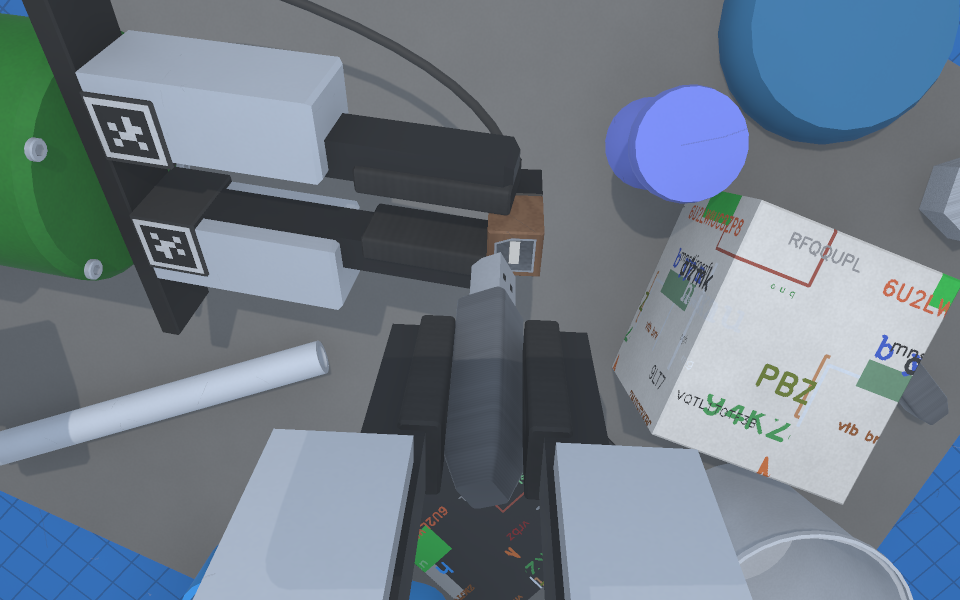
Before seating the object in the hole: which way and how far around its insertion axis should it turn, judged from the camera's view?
clockwise 26.4°

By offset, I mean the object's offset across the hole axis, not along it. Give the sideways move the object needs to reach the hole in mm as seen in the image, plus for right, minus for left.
+4.6 mm

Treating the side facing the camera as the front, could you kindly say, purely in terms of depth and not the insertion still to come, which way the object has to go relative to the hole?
Toward the front

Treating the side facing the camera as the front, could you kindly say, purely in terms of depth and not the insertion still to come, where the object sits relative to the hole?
Behind it
